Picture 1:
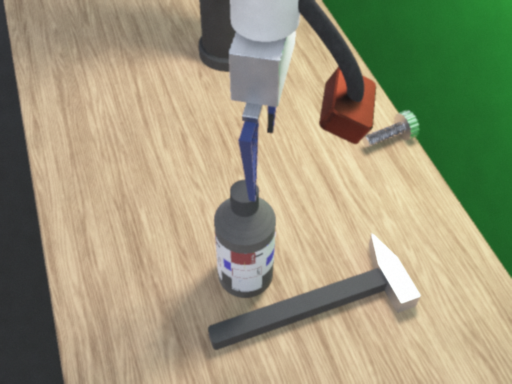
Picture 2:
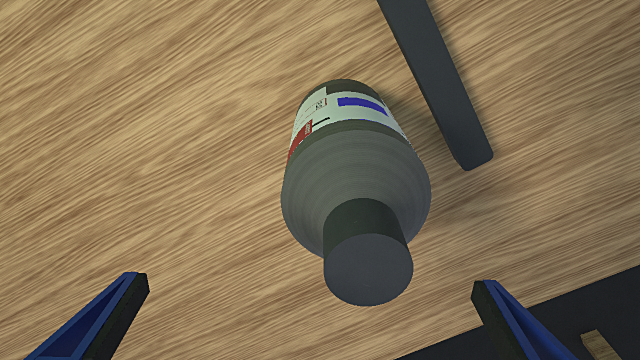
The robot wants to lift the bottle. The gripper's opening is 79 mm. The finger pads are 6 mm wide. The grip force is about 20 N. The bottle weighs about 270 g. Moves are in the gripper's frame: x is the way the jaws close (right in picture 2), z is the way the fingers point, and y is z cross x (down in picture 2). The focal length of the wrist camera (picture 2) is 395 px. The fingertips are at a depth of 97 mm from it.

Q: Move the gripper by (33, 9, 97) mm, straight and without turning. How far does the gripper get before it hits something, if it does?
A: About 80 mm

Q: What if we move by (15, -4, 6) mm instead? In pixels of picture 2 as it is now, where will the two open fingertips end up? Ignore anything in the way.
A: (214, 254) and (525, 261)

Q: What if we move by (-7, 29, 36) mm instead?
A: (180, 279) and (400, 284)
